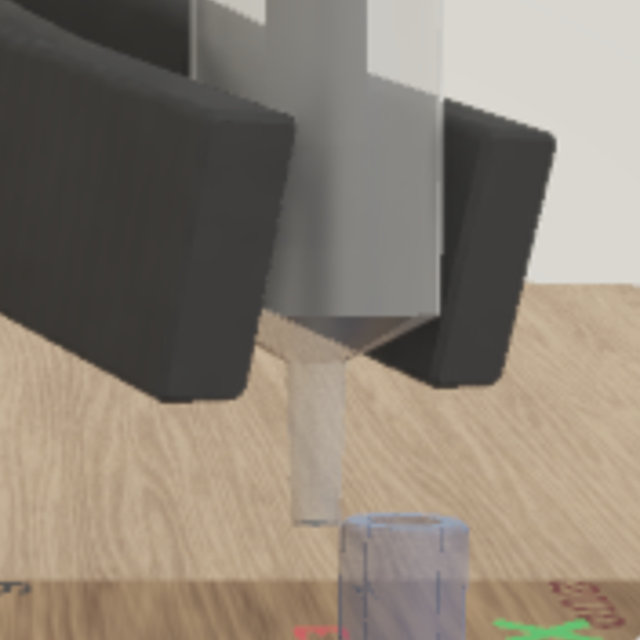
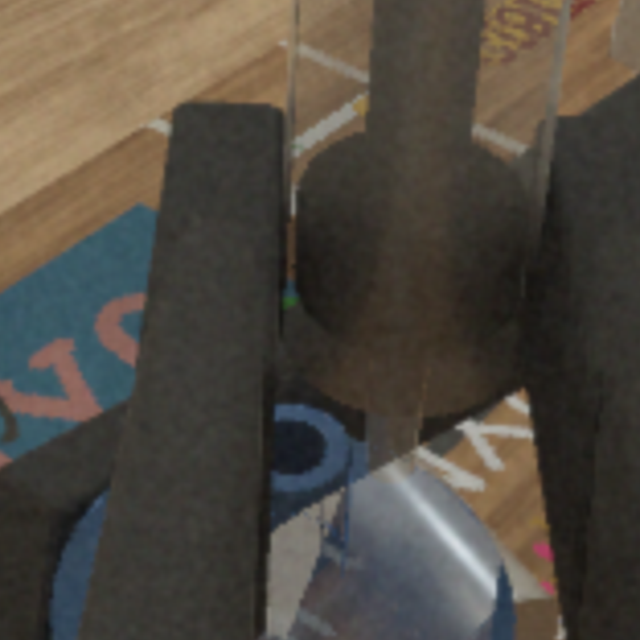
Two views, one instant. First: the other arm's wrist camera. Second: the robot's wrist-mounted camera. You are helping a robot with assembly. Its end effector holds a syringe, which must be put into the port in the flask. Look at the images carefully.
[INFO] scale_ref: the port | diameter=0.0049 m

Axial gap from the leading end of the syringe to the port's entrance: 0 mm
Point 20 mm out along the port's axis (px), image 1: (412, 212)
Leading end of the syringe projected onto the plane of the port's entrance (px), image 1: (315, 526)
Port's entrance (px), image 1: (404, 520)
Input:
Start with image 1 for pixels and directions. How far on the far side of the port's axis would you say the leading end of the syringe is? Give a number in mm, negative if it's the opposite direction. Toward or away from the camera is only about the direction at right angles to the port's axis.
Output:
-4
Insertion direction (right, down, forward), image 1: [-0.01, 0.99, 0.17]
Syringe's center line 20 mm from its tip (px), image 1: (316, 207)
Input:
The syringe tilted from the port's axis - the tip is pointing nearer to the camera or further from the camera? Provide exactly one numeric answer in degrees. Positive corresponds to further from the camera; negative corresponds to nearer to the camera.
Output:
-1
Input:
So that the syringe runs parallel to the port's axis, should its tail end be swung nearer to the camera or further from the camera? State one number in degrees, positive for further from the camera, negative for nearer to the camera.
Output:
-1
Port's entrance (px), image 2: (290, 446)
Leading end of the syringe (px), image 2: (390, 465)
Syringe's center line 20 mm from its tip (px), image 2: (408, 245)
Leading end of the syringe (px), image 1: (315, 523)
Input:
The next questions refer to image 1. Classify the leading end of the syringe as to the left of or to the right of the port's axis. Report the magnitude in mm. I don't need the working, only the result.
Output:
Left, 6 mm
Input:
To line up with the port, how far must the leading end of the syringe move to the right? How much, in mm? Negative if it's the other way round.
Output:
6
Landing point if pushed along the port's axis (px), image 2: (390, 467)
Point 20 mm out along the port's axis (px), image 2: (300, 222)
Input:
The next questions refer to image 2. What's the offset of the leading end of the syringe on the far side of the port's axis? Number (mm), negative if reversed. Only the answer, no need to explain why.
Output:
-1
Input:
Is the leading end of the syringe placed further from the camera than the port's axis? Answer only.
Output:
No
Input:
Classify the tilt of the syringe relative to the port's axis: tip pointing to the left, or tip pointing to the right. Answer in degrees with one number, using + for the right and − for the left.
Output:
0
